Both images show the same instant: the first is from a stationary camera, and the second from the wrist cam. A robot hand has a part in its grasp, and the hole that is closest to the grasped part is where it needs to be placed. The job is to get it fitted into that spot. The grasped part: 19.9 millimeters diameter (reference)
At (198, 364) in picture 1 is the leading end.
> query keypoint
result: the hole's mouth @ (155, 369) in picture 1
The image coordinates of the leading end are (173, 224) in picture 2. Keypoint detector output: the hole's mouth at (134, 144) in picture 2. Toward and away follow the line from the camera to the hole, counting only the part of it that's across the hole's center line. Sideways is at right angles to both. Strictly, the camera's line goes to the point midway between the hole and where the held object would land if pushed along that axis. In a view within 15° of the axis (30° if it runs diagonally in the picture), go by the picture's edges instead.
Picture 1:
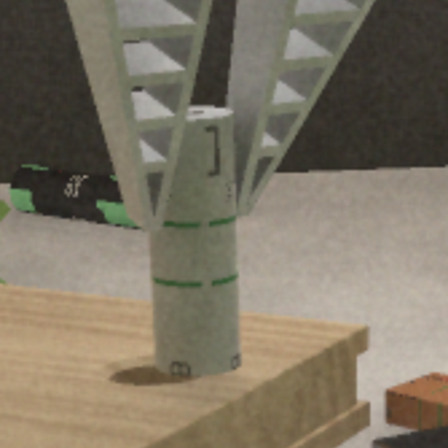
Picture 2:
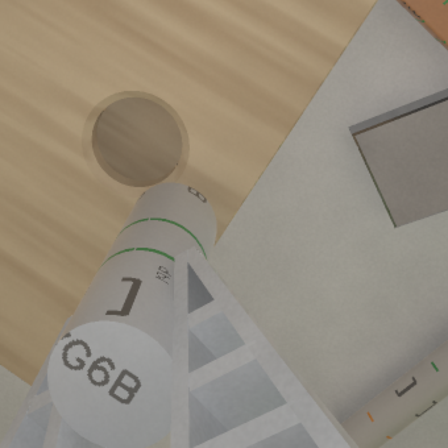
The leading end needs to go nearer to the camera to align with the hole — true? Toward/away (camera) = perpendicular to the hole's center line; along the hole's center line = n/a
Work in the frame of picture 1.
No
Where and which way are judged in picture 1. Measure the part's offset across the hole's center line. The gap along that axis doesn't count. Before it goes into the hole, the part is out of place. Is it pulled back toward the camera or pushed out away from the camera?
Pulled back
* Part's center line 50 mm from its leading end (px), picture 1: (189, 147)
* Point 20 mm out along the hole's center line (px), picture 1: (151, 288)
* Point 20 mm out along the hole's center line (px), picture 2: (114, 171)
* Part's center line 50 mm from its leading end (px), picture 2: (125, 353)
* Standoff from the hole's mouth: 5.8 mm
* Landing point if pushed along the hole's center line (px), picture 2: (177, 214)
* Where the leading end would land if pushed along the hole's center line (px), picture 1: (199, 388)
